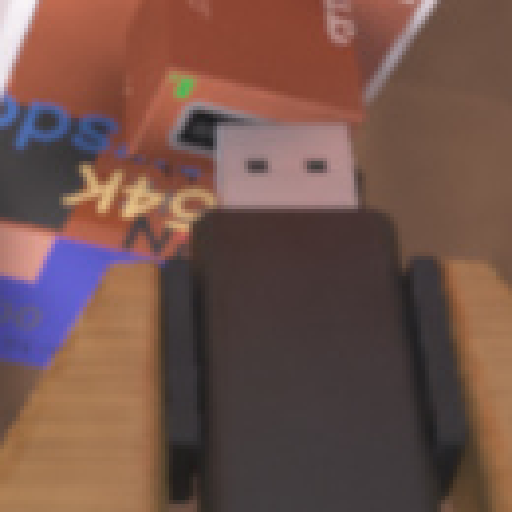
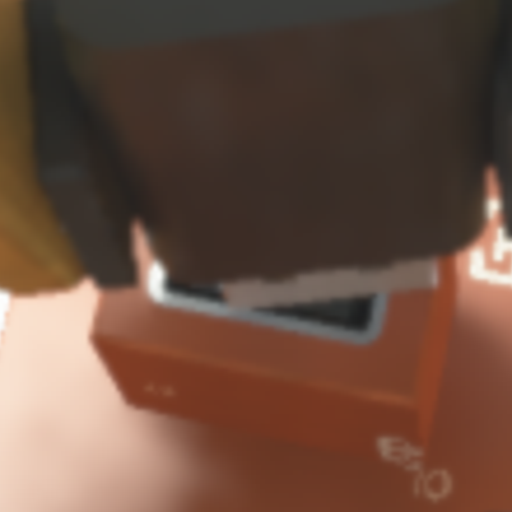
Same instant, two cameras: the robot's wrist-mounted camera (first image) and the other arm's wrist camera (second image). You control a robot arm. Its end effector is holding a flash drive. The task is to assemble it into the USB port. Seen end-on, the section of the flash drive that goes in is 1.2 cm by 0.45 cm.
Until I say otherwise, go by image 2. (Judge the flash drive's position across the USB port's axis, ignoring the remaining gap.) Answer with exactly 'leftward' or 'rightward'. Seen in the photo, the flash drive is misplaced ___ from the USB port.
rightward
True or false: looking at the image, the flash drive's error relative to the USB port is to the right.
True
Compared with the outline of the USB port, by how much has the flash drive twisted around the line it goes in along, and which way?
Anticlockwise, 19°.
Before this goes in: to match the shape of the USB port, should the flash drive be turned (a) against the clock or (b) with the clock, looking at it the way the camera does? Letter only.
b
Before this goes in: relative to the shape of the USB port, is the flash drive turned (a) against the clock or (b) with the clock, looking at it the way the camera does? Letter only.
a
